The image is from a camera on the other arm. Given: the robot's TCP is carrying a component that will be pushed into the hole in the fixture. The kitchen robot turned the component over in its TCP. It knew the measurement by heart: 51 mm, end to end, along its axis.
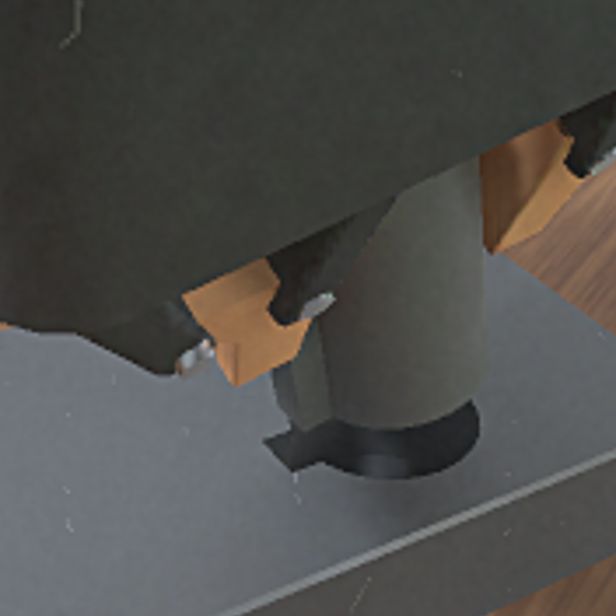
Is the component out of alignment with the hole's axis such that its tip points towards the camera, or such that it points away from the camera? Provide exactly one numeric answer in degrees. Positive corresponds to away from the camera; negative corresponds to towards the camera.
7

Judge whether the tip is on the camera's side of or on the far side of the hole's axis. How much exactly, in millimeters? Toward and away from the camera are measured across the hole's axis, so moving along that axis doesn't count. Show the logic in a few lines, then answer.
Tip at (394, 363), hole at (384, 417)
Gap along the axis ≈ 10.0 mm
Pushed straight in, it lands at (390, 415)
Its miss has a component of 2.5 px away from the camera
Scale that way ≈ 3.89 px/mm
Offset = 2.5 / 3.89 = 0.6 mm
Final answer: 0.6 mm to the far side

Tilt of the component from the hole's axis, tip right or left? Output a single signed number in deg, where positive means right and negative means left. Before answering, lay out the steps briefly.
Tip at (394, 363)
20 mm back along its center line: (382, 256)
If it were straight, that would be at (404, 246)
The difference has a component of 20.8 px left
At about 7.12 px/mm, that's 20.8 / 7.12 = 2.9 mm
Its top leans asin(2.9 / 20) = 8° that way, so its tip points right
Final answer: 8
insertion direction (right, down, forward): [-0.06, 0.80, 0.59]
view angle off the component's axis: 49 deg
